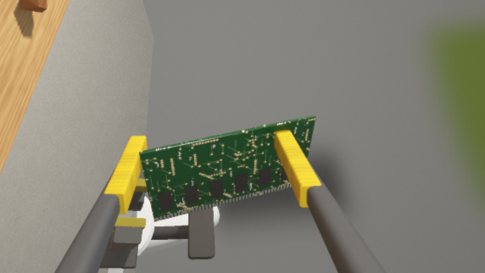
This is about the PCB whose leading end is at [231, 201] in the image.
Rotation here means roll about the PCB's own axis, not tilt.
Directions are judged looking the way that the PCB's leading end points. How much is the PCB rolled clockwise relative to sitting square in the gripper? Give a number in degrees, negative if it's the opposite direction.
-12
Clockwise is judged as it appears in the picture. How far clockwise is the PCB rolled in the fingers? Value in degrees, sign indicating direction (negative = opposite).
-12
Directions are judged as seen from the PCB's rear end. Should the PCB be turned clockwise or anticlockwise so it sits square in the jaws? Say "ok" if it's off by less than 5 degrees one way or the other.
Clockwise
